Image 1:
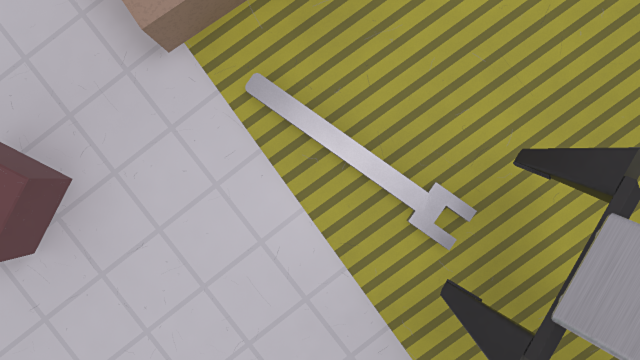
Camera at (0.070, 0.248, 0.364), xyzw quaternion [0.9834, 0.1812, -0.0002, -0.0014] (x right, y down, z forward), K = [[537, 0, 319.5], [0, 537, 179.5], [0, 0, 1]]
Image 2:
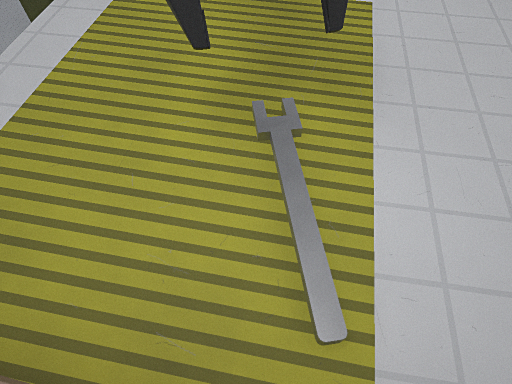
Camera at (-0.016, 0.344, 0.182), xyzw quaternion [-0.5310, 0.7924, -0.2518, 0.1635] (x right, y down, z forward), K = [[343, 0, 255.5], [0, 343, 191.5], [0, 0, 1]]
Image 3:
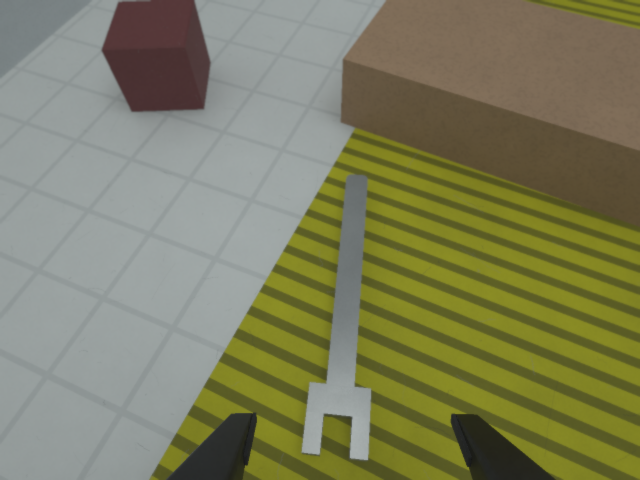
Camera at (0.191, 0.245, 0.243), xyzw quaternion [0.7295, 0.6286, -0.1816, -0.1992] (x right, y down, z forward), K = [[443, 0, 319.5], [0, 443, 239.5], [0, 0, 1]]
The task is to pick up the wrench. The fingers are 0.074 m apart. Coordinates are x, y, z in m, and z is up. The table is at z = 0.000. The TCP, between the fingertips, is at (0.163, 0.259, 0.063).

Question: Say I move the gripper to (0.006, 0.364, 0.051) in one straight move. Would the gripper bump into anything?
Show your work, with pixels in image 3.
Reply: Path of the gripper's tip: (353, 417) to (476, 119)
Height above the table: 0.063 m to 0.051 m
After 0.179 m, a finger hits the box at (552, 126).
Answer: Yes.

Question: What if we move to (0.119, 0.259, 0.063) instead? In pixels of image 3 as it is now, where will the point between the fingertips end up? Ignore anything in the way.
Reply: (335, 311)

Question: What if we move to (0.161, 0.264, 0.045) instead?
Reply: (362, 418)
